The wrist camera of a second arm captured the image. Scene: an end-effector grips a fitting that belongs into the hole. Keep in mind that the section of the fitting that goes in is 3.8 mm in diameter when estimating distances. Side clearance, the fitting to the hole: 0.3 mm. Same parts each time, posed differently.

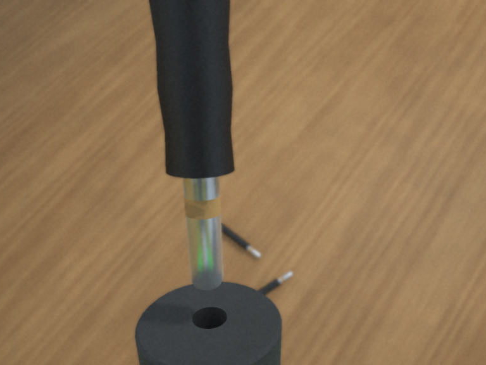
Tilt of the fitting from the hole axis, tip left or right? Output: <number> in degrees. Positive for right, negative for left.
0
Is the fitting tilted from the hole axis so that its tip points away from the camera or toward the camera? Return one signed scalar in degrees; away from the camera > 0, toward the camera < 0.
0
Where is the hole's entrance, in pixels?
(209, 317)
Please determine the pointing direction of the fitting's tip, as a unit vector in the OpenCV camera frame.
[0.01, 0.93, 0.38]

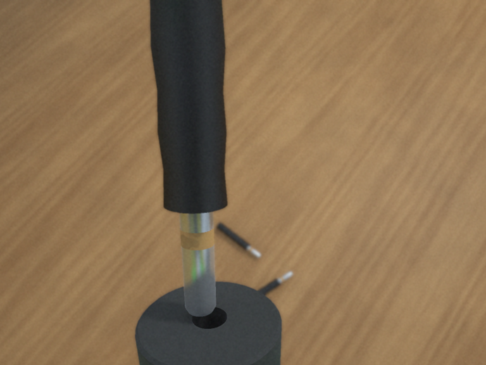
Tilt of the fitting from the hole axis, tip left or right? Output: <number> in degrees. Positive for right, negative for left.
-1
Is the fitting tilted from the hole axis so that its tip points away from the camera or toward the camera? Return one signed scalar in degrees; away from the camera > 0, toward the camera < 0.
-3
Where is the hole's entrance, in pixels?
(209, 317)
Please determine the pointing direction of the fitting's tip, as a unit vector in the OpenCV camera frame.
[0.00, 0.94, 0.33]

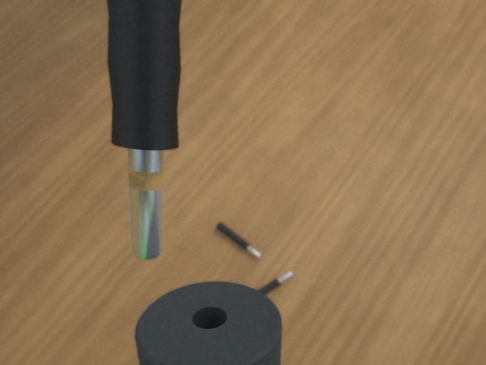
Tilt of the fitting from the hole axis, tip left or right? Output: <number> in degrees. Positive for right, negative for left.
-6
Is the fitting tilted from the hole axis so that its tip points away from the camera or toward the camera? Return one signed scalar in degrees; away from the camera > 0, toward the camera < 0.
2
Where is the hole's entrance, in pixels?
(209, 317)
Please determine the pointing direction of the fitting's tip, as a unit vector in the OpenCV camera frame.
[-0.10, 0.92, 0.38]

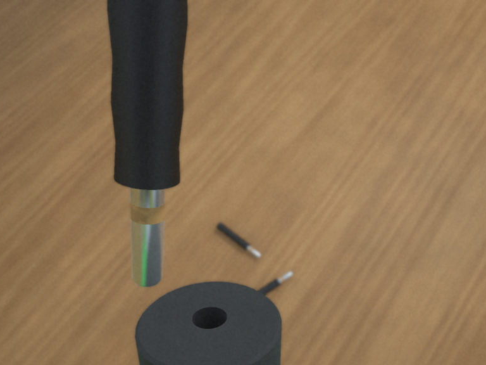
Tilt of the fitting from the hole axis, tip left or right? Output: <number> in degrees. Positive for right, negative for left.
-7
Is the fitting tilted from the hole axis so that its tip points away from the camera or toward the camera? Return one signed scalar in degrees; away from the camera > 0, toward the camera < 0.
5
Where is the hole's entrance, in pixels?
(209, 317)
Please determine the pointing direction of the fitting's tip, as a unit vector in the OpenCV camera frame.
[-0.13, 0.90, 0.43]

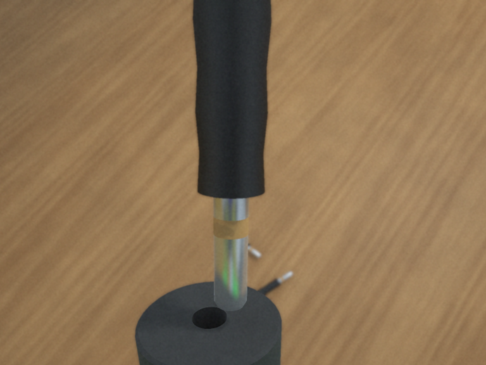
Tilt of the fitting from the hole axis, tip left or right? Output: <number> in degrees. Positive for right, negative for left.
-2
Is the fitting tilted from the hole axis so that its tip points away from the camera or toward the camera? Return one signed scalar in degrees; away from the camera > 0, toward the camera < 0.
-4
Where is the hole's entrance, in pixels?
(209, 317)
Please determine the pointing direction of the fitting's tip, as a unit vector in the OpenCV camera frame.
[-0.02, 0.95, 0.32]

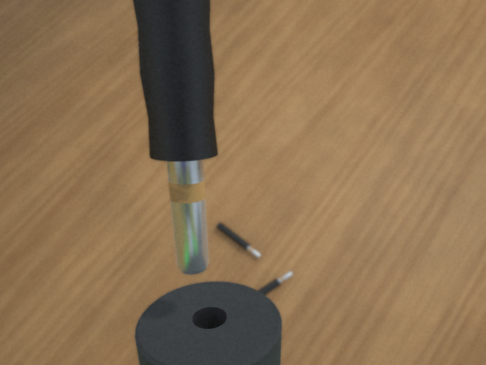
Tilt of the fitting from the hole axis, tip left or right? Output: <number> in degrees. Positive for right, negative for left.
0
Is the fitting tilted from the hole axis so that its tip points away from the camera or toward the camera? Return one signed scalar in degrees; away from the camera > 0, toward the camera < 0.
0
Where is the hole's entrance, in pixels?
(209, 317)
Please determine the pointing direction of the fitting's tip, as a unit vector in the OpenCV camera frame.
[0.01, 0.93, 0.38]

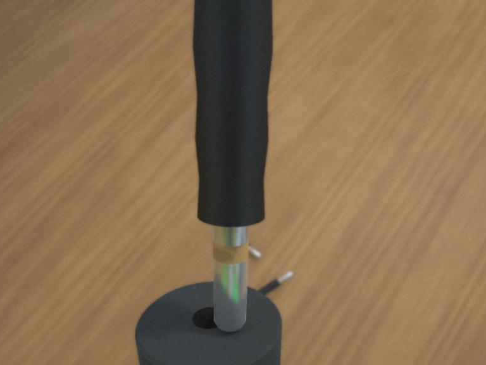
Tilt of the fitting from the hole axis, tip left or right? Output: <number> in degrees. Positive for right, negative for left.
-2
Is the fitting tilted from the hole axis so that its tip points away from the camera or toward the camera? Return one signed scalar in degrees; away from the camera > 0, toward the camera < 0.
-1
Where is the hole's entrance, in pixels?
(209, 317)
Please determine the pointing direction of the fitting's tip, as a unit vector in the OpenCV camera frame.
[-0.03, 0.94, 0.35]

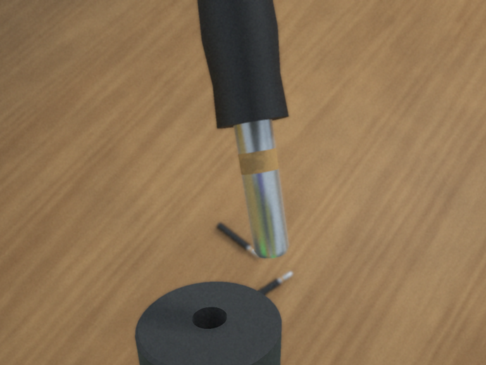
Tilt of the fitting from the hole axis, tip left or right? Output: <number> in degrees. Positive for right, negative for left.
8
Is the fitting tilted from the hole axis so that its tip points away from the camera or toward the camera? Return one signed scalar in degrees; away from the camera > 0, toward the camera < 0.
-8
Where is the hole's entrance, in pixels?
(209, 317)
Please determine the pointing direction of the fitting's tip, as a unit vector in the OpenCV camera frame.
[0.16, 0.96, 0.24]
